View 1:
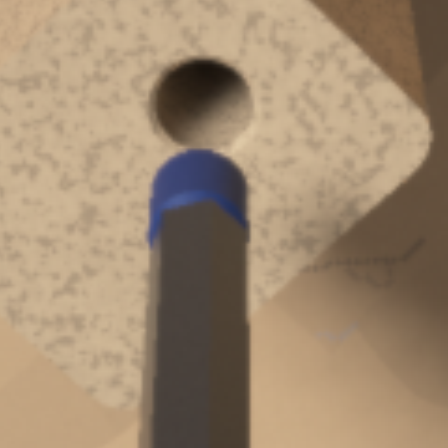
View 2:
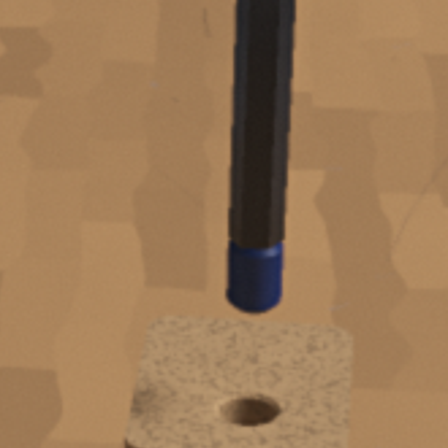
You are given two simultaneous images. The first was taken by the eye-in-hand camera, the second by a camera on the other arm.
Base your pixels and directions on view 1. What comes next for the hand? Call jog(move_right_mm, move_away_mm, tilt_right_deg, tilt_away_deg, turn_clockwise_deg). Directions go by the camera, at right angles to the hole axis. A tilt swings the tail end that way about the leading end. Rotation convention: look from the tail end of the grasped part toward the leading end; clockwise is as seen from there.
jog(0.2, 0.0, 0, 0, 0)
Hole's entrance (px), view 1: (204, 108)
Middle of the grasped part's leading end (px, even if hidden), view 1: (199, 188)
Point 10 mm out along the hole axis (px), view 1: (203, 158)
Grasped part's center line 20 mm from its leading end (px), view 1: (197, 308)
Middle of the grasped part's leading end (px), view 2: (253, 304)
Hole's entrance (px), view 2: (247, 408)
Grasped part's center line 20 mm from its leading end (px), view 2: (259, 162)
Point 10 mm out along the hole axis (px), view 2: (250, 343)
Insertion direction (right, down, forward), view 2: [-0.03, 0.83, 0.56]
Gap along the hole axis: 15.7 mm
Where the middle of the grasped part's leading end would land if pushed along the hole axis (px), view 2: (248, 408)
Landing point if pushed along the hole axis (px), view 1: (201, 108)
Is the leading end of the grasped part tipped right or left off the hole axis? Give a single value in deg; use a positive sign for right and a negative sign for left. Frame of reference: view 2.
0
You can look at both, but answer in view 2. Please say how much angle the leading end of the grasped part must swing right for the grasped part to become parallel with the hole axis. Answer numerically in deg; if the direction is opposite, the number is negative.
0
